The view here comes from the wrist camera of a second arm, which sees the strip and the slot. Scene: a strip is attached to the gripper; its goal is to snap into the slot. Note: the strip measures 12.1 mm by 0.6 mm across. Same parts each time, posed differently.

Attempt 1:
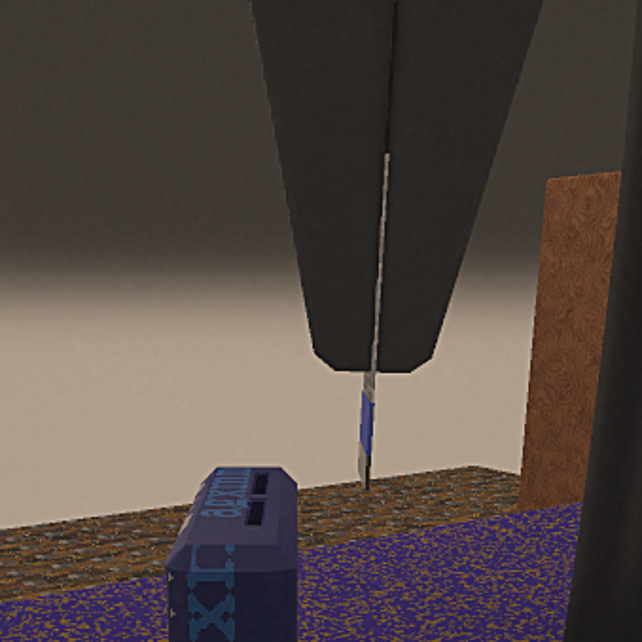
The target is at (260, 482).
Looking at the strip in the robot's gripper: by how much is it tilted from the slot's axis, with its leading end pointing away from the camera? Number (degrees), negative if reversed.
1

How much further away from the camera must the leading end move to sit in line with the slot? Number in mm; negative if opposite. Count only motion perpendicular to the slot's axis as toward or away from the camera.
-1

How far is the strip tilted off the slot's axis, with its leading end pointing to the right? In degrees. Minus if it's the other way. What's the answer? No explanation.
-2
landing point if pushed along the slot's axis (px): (363, 481)
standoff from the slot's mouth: 0 mm

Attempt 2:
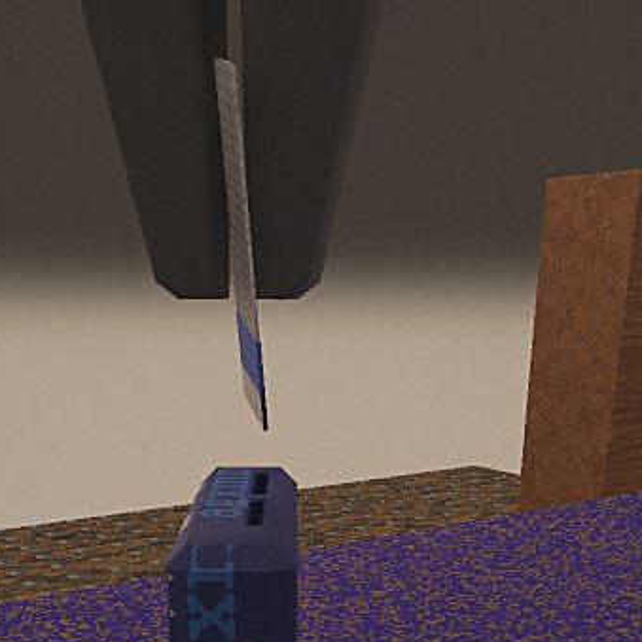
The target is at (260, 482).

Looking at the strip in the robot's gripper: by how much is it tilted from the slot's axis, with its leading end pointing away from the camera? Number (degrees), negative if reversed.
14

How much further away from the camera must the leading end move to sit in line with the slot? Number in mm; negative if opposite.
2

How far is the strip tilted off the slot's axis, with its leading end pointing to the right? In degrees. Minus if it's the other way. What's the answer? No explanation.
4
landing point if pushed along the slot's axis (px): (256, 486)
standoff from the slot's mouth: 9 mm
